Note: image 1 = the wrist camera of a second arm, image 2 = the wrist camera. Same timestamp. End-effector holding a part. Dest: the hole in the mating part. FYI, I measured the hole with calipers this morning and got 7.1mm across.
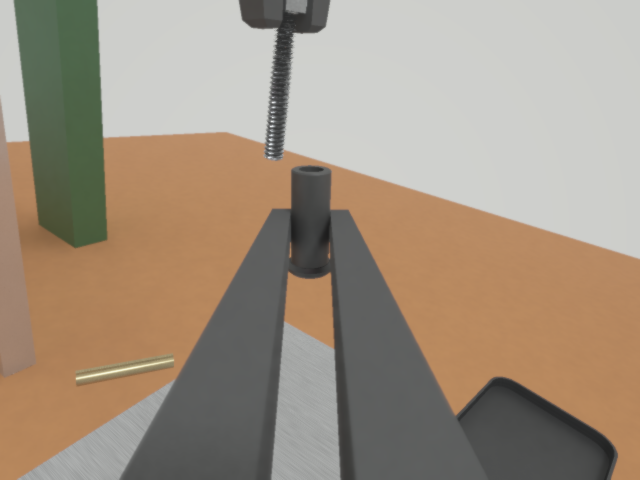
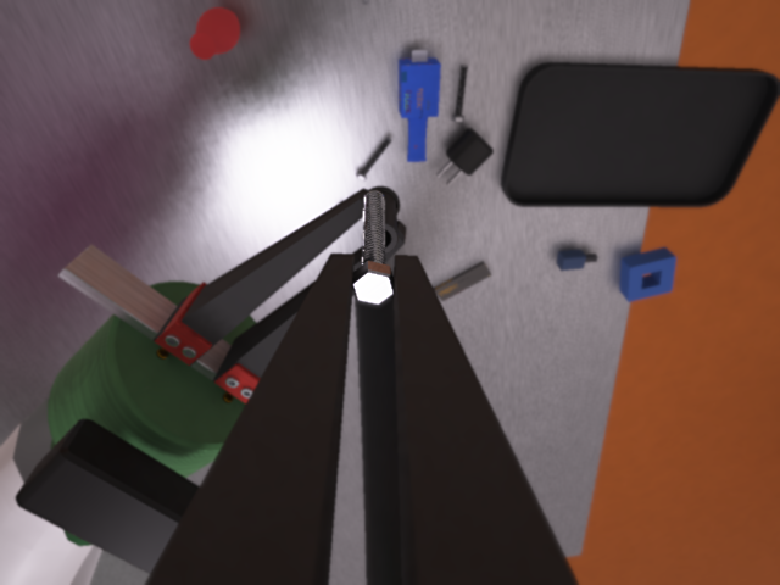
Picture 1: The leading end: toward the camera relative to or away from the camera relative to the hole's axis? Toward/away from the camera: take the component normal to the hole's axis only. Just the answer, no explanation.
away

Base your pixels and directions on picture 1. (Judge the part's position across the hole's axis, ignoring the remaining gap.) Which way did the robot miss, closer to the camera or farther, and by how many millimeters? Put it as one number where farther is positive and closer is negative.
+8.7 mm

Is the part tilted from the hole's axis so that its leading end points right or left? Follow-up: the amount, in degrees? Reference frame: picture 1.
6 deg left

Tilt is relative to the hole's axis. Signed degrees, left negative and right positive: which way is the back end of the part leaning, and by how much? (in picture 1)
+6°

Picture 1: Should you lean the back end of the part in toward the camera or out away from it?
away

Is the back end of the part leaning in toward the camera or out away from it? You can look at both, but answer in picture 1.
toward
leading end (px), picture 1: (273, 157)
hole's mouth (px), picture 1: (311, 169)
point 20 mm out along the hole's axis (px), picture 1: (312, 93)
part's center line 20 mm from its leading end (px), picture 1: (280, 86)
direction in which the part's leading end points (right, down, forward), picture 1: [-0.14, 0.88, 0.46]
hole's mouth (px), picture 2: (380, 238)
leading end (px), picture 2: (374, 198)
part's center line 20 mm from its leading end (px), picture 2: (374, 235)
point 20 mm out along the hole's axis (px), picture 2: (380, 268)
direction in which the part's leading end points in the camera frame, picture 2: [-0.01, -0.63, 0.77]
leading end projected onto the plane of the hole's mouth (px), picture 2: (374, 197)
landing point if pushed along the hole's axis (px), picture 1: (273, 162)
